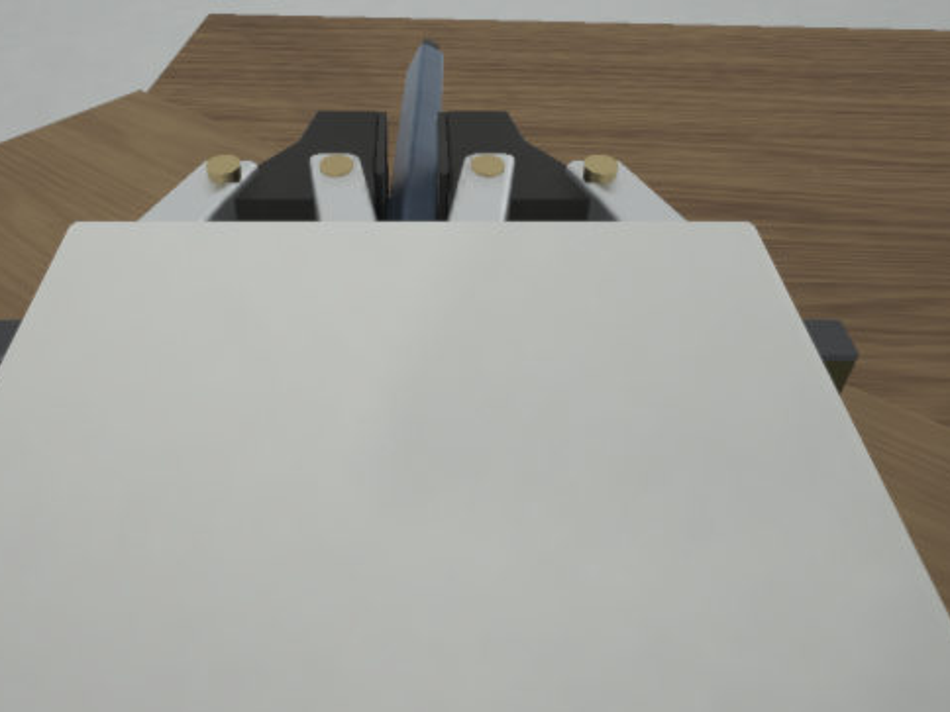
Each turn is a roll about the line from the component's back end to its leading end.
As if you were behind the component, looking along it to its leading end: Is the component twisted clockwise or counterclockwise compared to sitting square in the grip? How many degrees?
clockwise, 26°

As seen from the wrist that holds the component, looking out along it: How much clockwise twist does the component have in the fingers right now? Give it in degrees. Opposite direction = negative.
26

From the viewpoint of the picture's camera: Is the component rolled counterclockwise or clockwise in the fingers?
clockwise
